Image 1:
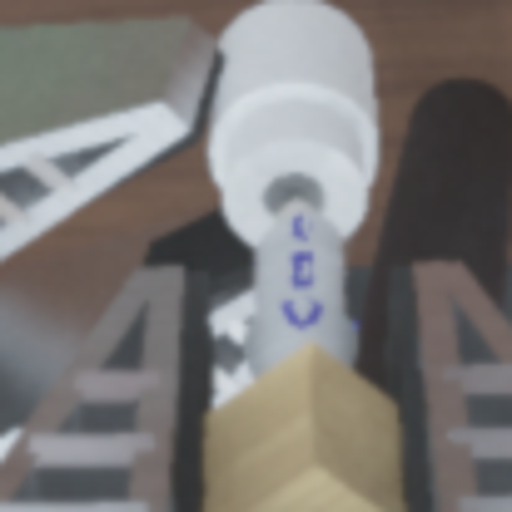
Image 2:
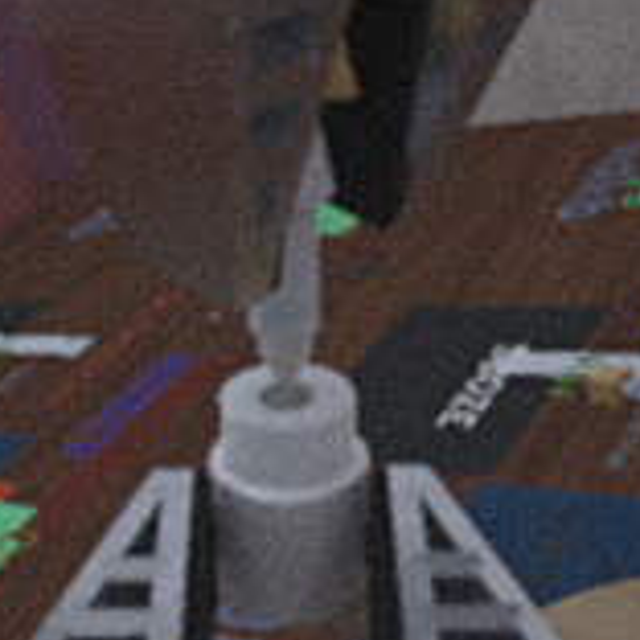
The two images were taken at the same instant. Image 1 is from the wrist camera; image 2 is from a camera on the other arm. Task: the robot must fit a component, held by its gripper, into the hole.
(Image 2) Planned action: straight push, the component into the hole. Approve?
Yes. It's lined up and straight, so push it straight in.
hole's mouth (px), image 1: (294, 199)
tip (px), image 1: (297, 210)
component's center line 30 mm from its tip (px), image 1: (302, 434)
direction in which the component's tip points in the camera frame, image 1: [-0.01, -0.69, 0.72]
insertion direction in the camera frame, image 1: [-0.01, -0.69, 0.72]
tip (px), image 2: (286, 375)
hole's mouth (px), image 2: (287, 395)
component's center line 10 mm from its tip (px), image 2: (283, 283)
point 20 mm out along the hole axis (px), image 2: (280, 203)
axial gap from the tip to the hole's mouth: 0.0020 m
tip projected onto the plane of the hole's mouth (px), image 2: (286, 393)
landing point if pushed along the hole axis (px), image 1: (297, 197)
